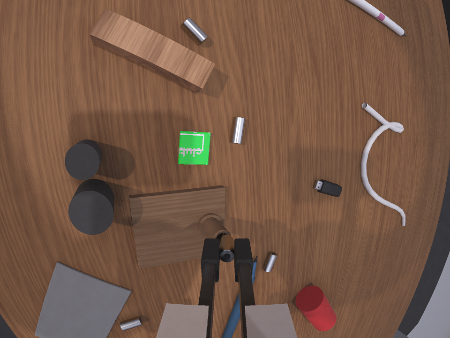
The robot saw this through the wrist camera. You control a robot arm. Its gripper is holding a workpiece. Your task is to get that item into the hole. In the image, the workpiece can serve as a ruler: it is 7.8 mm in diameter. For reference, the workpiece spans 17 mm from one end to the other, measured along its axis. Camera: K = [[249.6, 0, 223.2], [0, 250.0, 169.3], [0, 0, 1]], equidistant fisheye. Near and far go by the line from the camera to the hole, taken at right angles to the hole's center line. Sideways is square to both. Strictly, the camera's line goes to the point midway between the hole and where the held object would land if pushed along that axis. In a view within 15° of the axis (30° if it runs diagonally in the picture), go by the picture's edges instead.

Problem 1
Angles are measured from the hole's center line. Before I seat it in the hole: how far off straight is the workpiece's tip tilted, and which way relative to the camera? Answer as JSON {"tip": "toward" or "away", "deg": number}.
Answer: {"tip": "away", "deg": 15}

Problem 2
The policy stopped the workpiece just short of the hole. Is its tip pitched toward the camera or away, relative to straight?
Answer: Its tip is pitched away from the camera.

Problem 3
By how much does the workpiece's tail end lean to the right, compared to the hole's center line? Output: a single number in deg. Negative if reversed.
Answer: -19

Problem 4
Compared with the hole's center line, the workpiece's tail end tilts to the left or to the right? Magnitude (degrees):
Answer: left, 19°

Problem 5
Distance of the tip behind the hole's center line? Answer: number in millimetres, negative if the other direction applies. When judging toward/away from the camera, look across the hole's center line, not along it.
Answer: -2.2
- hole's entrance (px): [221, 239]
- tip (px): [226, 240]
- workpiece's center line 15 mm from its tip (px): [226, 254]
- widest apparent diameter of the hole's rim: 14 px
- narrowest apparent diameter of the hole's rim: 11 px
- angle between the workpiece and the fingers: 0°
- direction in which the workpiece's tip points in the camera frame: [0.01, -0.22, 0.98]
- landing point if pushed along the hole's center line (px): [221, 235]
